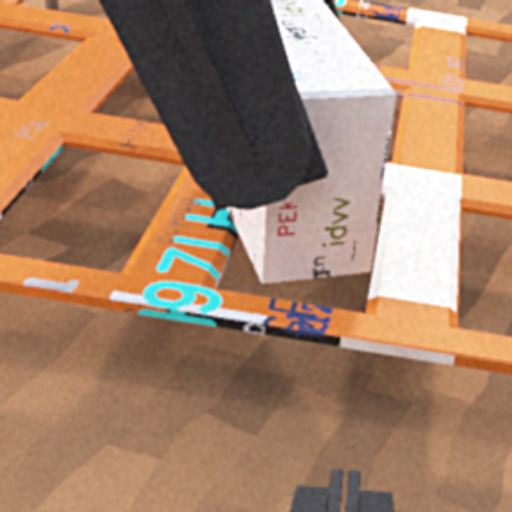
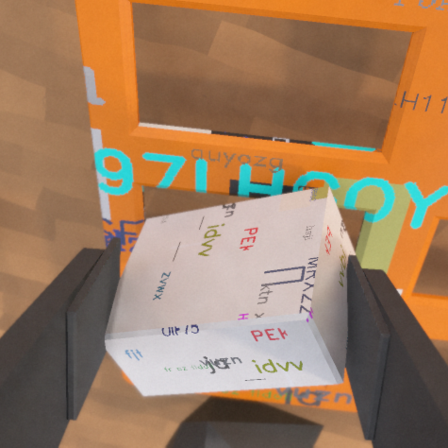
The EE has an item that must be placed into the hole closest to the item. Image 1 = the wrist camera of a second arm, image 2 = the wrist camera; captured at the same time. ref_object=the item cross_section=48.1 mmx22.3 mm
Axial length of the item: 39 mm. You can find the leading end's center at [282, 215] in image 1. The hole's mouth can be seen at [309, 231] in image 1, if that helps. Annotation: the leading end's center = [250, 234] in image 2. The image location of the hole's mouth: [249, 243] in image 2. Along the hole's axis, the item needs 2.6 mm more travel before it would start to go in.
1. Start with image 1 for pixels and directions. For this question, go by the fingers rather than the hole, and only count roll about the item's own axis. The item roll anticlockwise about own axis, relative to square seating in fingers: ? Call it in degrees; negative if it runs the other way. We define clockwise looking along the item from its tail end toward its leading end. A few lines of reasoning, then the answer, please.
Across its leading end, its midline runs from [235, 219] to [328, 211]
Square in the fingers, that would run from [234, 208] to [330, 222]
So it's rolled about 26° anticlockwise
Final answer: 26

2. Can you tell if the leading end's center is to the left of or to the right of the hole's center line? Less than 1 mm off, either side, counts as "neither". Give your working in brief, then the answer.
Leading end at [282, 215], hole at [309, 231]
Gap along the axis ≈ 2.6 mm
Pushed straight in, it lands at [281, 226]
Its miss has a component of 28.4 px to the left
Scale that way ≈ 4.71 px/mm
Offset = 28.4 / 4.71 = 6.0 mm
Final answer: left

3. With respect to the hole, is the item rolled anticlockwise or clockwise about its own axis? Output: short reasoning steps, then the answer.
Across its leading end, its midline runs from [235, 219] to [328, 211]
Matched to the hole, that would run from [234, 207] to [330, 222]
So it's rolled about 26° anticlockwise
Final answer: anticlockwise

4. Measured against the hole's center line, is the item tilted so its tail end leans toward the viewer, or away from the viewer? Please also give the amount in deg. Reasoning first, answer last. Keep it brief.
If it were straight, the item would be seen about 64° from end-on
It's seen about 58° from end-on
Its tail end leans 64 - 58 = 6° toward the viewer, so its leading end points away from the viewer
Final answer: 6° toward

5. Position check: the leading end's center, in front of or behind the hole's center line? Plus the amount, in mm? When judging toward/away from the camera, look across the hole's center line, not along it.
0.7 mm behind

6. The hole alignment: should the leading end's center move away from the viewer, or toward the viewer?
toward

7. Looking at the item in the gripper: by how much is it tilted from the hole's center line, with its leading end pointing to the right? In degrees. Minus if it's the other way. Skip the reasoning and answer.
1

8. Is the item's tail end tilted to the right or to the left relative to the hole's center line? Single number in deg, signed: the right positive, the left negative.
-1

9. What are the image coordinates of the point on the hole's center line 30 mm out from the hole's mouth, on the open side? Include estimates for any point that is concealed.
[324, 91]

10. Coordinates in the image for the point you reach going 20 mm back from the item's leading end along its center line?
[288, 127]

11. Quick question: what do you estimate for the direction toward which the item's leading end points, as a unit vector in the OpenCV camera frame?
[-0.12, 0.72, 0.69]

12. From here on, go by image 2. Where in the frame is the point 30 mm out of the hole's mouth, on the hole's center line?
[237, 338]

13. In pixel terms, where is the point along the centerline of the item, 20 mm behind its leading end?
[234, 294]

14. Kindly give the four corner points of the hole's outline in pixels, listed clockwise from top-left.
[140, 189], [366, 214], [345, 292], [146, 269]

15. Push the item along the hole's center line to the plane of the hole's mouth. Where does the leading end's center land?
[251, 227]

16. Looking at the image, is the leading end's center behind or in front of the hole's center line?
in front
